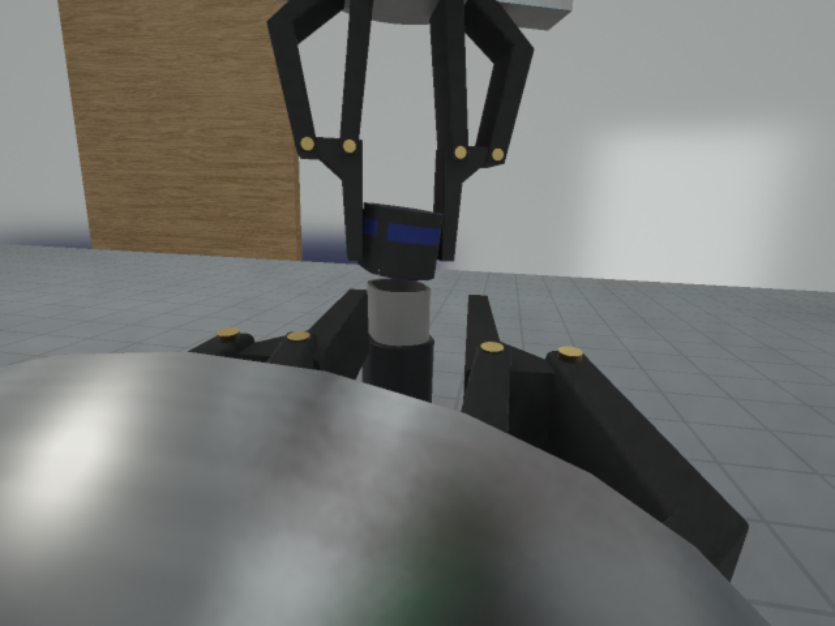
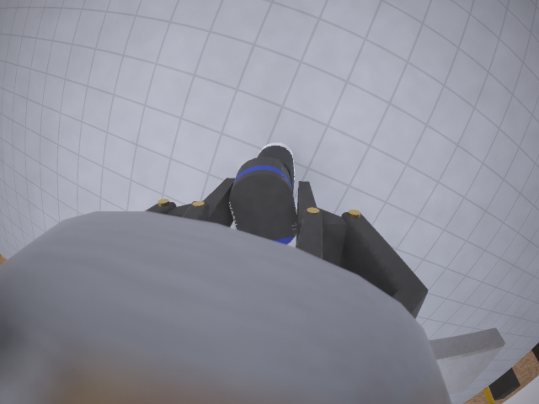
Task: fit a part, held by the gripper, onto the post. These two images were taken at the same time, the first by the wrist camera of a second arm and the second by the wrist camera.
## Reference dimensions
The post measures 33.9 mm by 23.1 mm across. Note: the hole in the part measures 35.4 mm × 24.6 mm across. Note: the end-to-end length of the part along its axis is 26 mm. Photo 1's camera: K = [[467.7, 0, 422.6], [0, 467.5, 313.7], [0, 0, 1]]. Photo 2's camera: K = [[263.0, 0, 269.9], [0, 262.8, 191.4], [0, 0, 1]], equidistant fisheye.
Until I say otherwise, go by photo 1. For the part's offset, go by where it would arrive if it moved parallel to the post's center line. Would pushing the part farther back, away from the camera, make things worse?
Yes
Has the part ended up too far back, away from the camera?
Yes
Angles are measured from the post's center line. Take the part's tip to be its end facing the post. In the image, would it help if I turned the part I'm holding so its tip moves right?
Yes
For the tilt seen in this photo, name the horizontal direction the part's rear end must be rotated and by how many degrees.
Left, 6°
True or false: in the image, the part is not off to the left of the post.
False
